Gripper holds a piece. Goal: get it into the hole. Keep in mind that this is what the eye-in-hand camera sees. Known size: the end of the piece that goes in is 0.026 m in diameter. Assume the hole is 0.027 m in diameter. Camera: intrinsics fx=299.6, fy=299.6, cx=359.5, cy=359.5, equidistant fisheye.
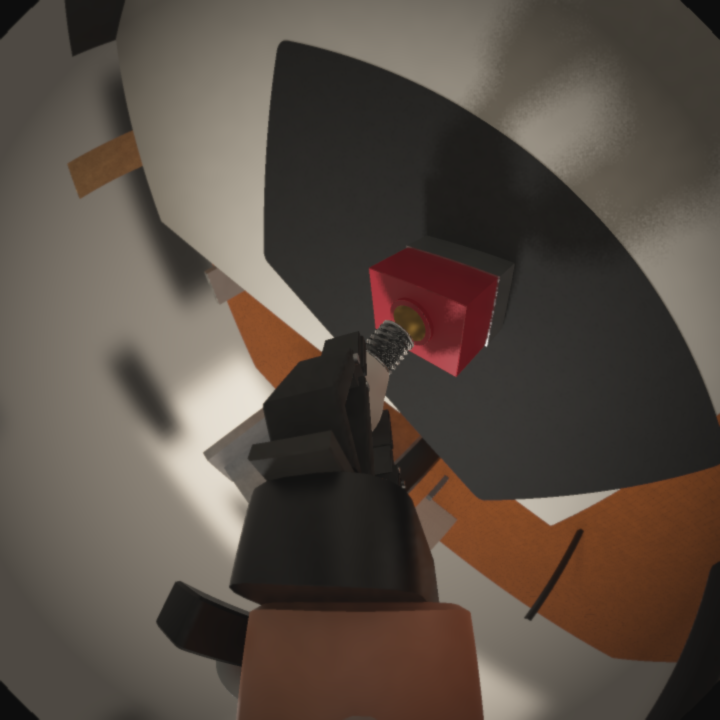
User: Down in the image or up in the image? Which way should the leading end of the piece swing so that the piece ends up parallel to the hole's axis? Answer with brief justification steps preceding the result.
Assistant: Leading end at (399, 333)
20 mm back along its center line: (379, 355)
If it were straight, that would be at (377, 349)
The difference has a component of 5.8 px down in the image
At about 1.63 px/mm, that's 5.8 / 1.63 = 3.6 mm
Its rear end leans asin(3.6 / 20) = 10° that way, so its leading end points up in the image
Final answer: down
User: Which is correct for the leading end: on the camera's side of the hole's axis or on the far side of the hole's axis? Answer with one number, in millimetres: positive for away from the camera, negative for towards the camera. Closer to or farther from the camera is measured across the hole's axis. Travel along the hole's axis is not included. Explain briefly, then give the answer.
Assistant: Leading end at (399, 333), hole at (409, 323)
Gap along the axis ≈ 11.1 mm
Pushed straight in, it lands at (410, 324)
Its miss has a component of 0.2 px towards the camera
Scale that way ≈ 0.92 px/mm
Offset = 0.2 / 0.92 = 0.2 mm
Final answer: -0.2
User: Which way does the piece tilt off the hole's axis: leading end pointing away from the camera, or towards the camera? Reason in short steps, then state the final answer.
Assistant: Leading end at (399, 333)
20 mm back along its center line: (379, 355)
If it were straight, that would be at (377, 349)
The difference has a component of 4.1 px away from the camera
At about 0.81 px/mm, that's 4.1 / 0.81 = 5.1 mm
Its rear end leans asin(5.1 / 20) = 15° that way, so its leading end points towards the camera
Final answer: towards
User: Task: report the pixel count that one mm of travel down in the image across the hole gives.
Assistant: 1.5
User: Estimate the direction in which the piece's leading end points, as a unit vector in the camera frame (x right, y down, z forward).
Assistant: [0.66, -0.73, 0.19]
